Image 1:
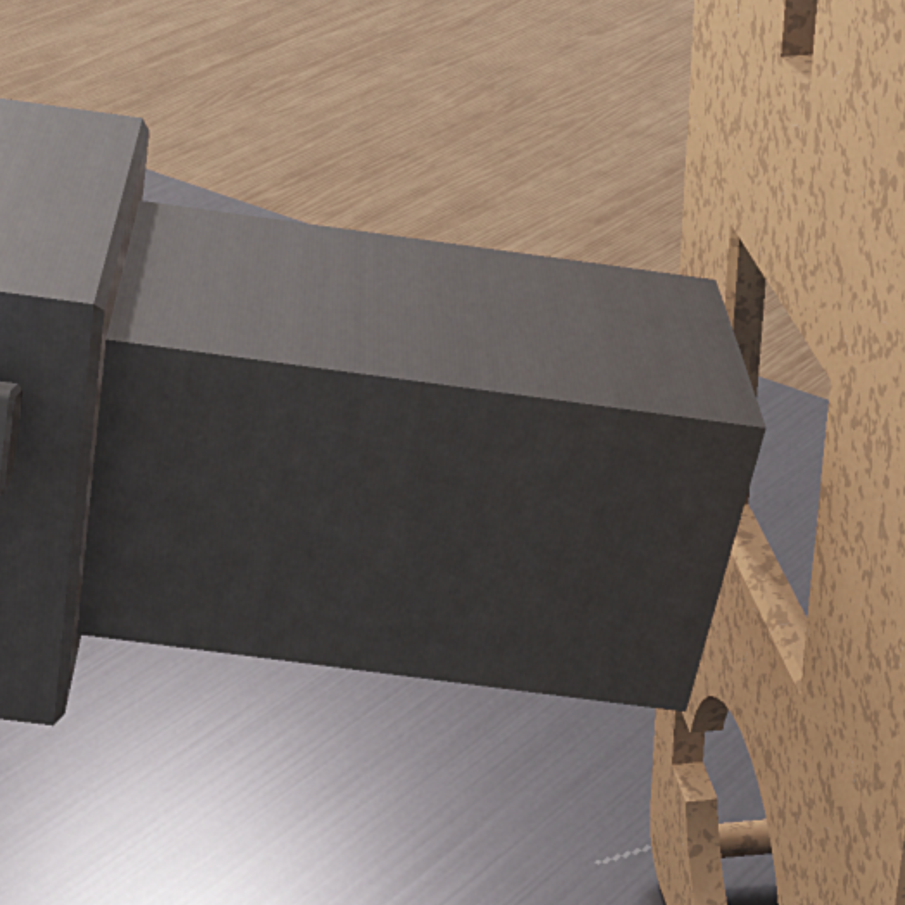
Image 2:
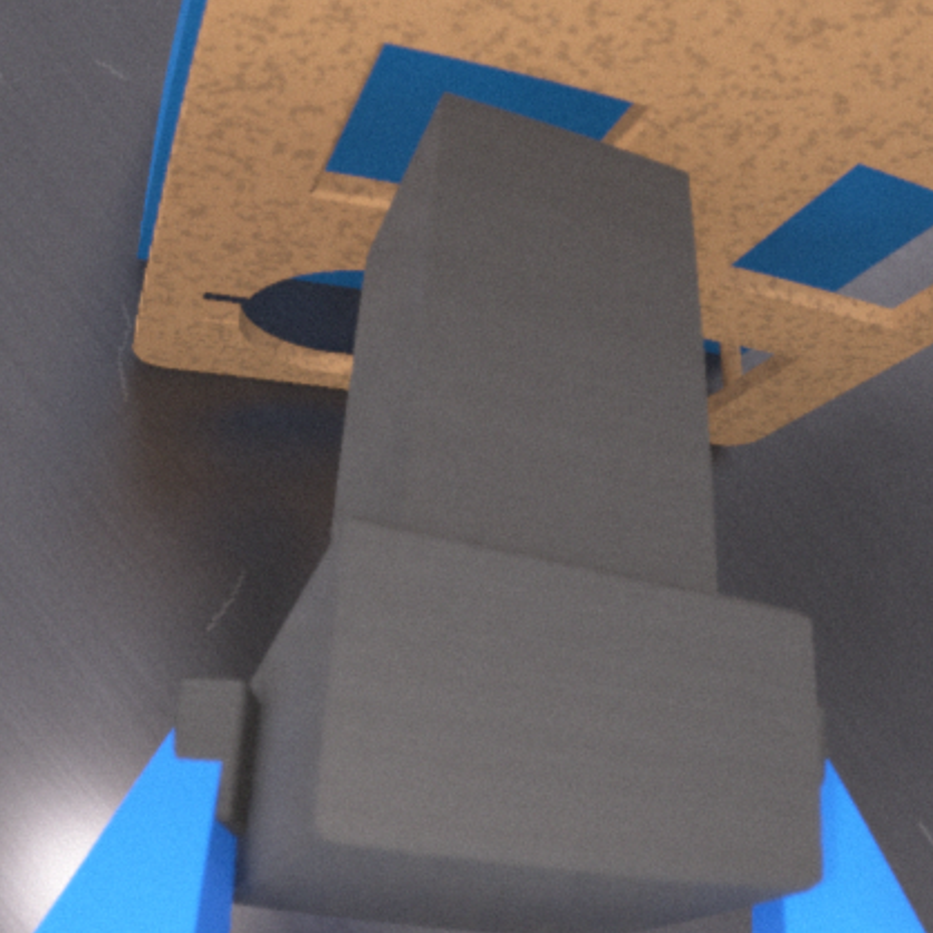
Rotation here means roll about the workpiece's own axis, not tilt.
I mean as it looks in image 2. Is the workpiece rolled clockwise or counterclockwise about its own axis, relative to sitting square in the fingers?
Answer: clockwise
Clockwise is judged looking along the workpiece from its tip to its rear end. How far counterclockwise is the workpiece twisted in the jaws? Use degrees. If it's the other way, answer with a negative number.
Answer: 21
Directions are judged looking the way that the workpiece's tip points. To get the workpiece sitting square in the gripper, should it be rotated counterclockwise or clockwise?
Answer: counterclockwise
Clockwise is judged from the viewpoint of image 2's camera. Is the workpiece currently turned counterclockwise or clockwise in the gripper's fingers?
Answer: clockwise
